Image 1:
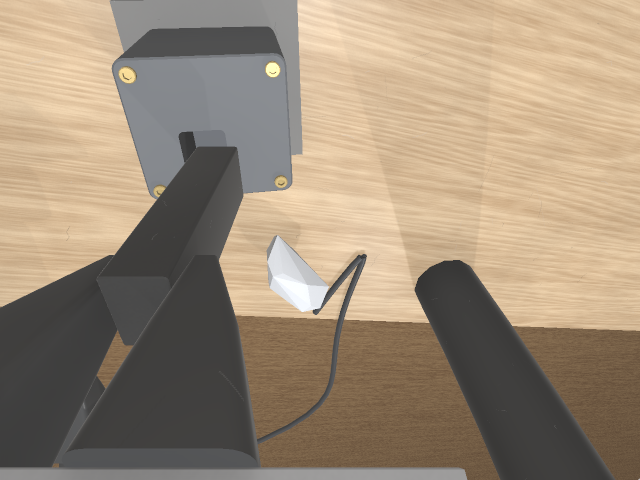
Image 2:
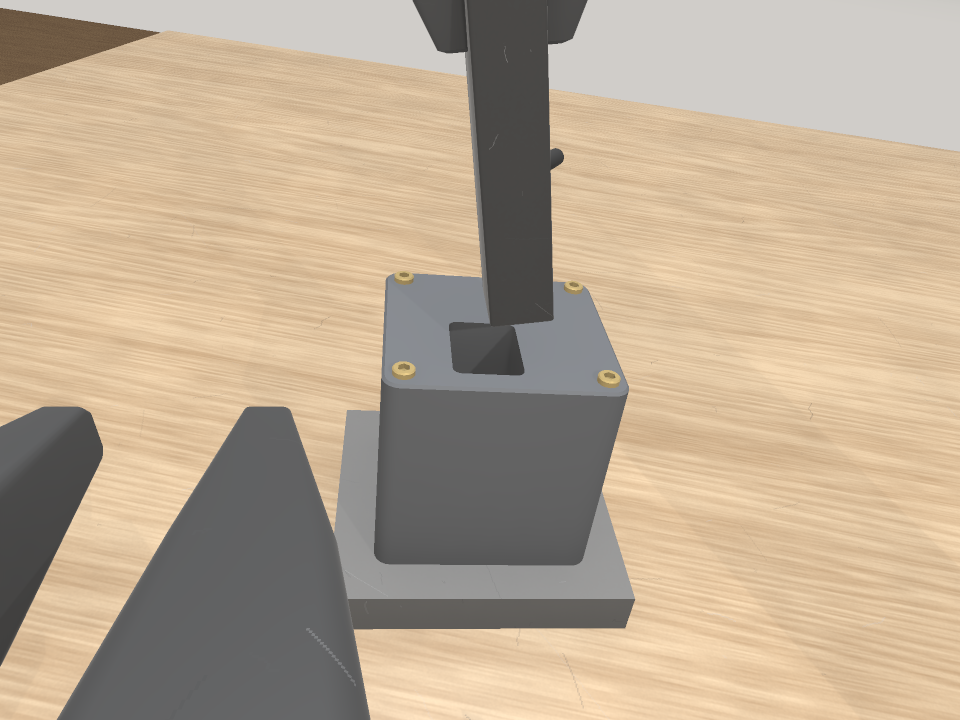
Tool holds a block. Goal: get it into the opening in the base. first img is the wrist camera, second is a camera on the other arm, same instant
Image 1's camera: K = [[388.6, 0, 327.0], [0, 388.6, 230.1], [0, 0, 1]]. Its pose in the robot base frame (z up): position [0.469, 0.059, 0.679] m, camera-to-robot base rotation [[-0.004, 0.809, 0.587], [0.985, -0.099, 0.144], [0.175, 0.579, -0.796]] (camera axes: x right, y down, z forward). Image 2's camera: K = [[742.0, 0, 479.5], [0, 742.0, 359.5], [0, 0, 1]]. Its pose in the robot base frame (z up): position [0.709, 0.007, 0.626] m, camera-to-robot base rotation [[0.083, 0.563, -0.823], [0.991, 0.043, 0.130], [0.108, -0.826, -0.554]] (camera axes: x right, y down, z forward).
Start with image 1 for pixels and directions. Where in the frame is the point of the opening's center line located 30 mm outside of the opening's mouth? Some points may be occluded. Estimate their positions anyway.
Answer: (200, 193)
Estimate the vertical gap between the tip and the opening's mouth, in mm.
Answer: 13.9
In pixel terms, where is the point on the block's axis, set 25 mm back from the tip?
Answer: (204, 202)
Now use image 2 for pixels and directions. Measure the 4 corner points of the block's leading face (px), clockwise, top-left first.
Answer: (482, 288), (540, 282), (554, 321), (490, 327)
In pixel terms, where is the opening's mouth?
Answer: (485, 347)
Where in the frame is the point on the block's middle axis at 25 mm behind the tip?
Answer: (512, 212)
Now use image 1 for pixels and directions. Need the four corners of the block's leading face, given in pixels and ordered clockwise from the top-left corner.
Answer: (196, 146), (237, 146), (244, 197), (206, 197)
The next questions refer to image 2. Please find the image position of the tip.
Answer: (516, 304)
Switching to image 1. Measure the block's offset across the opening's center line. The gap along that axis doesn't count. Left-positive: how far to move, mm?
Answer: 6.5 mm
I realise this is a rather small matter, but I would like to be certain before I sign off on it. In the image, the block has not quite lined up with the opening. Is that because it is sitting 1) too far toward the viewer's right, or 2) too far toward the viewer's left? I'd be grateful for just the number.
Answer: 1
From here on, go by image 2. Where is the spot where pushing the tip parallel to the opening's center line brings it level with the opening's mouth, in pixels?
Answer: (509, 348)
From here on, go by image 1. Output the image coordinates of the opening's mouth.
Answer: (206, 158)
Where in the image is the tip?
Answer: (221, 172)
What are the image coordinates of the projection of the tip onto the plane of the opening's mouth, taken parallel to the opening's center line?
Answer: (222, 157)
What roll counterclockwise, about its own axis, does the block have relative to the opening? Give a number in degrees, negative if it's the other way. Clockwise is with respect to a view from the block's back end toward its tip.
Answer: 0
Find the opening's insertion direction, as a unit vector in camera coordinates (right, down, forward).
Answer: [-0.17, -0.58, 0.80]
